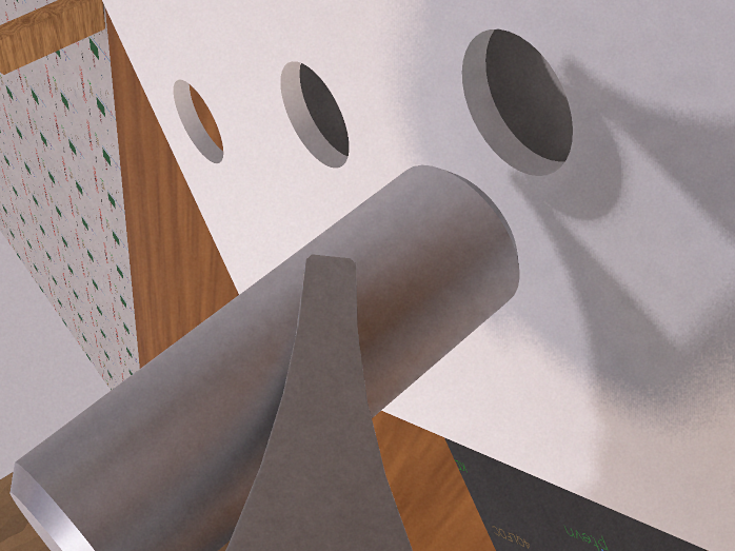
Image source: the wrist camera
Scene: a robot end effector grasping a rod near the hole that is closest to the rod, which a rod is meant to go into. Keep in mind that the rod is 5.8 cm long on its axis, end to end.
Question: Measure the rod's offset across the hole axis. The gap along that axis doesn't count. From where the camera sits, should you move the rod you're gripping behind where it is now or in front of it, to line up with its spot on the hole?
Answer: Behind
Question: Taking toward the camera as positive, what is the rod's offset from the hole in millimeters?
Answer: 4 mm
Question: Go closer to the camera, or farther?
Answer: Farther.
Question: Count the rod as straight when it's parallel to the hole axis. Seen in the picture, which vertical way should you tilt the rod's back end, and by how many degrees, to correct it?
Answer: Up, 6°
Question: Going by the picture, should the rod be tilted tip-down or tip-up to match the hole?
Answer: tip-down
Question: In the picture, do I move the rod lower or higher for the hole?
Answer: Move it higher in the picture.
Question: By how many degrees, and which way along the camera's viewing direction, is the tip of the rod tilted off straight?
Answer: 2° away from the camera
